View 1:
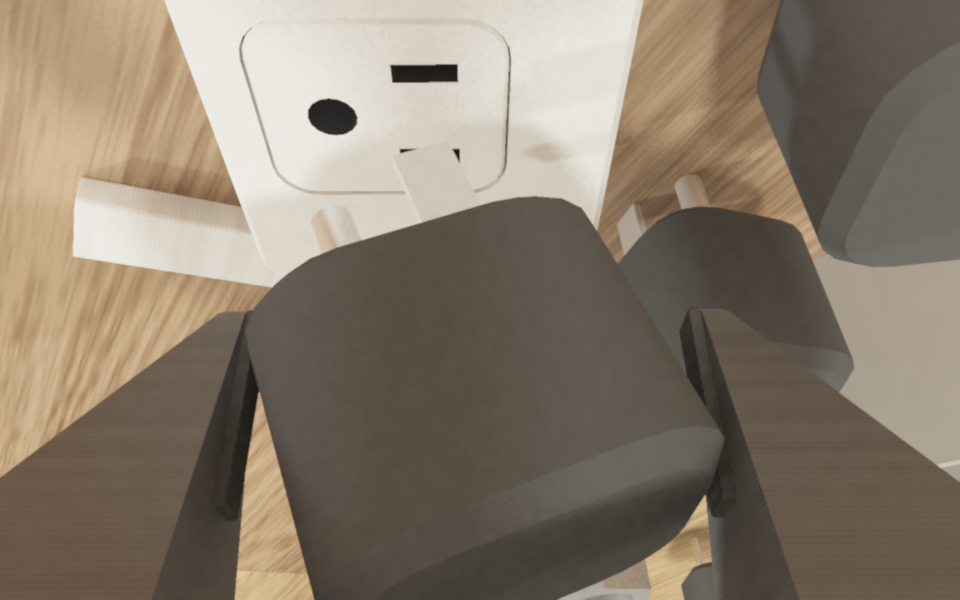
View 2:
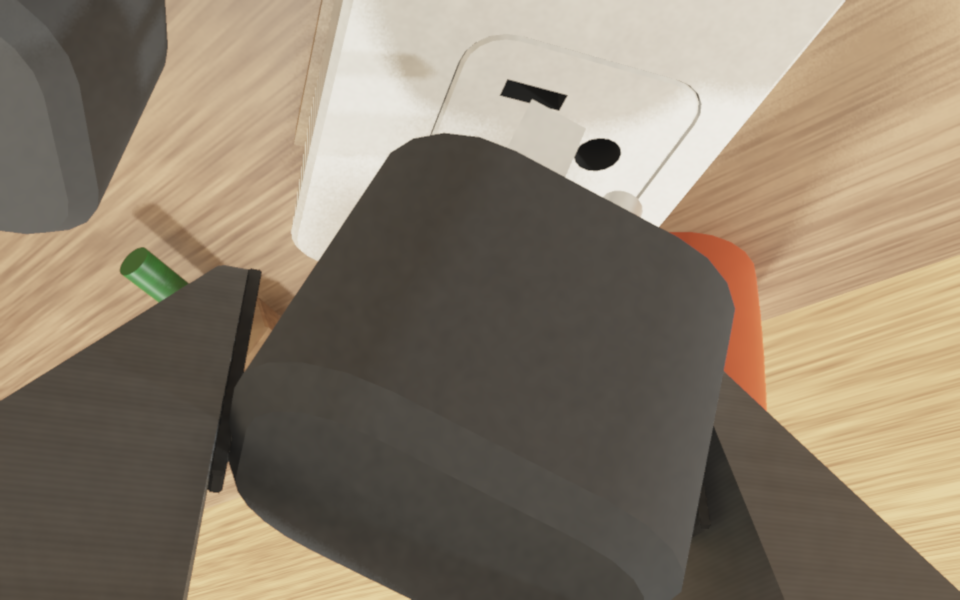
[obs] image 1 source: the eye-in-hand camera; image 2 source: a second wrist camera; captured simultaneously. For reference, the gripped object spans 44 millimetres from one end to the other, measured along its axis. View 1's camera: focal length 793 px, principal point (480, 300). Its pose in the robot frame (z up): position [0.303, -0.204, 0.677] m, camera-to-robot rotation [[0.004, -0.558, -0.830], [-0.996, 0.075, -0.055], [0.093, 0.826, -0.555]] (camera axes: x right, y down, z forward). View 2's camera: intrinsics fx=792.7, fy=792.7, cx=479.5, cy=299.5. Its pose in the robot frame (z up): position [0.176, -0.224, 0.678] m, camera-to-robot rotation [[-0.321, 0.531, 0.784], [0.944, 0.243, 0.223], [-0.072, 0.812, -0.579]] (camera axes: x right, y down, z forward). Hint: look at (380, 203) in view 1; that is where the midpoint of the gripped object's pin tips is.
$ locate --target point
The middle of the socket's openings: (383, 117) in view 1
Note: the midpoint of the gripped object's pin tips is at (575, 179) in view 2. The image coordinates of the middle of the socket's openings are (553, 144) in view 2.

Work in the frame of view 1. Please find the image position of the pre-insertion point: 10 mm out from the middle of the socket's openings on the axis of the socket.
(377, 181)

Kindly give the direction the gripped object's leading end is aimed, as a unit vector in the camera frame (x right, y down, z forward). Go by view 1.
[-0.37, -0.76, 0.53]

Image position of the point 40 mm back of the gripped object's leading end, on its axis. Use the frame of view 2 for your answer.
(443, 496)

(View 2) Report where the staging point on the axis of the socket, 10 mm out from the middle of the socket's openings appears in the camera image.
(558, 207)

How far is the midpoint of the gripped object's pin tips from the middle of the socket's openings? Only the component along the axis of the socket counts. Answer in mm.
9.4 mm

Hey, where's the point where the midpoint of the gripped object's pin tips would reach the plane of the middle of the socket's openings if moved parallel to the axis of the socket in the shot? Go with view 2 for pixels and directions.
(569, 119)

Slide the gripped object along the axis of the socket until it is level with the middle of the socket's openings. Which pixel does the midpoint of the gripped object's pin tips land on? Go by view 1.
(385, 143)

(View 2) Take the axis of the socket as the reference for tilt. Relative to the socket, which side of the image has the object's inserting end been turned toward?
Right

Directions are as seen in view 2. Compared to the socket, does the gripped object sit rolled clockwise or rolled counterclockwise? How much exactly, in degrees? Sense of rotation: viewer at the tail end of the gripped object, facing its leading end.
0°

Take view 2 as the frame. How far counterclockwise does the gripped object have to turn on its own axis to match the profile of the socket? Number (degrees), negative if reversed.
0

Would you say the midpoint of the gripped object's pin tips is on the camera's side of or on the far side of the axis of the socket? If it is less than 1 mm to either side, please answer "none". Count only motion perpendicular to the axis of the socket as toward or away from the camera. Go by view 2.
Camera's side

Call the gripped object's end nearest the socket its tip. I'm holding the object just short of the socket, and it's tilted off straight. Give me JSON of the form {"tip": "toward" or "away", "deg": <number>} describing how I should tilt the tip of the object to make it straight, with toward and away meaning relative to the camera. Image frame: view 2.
{"tip": "toward", "deg": 9}

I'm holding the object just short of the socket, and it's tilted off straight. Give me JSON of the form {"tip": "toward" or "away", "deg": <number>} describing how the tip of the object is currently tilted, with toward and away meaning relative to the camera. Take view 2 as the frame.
{"tip": "away", "deg": 9}

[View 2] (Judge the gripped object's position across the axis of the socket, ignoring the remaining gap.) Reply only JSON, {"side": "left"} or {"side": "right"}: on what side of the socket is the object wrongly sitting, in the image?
{"side": "right"}

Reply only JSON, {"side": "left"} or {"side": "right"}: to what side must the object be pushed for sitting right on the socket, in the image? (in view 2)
{"side": "left"}
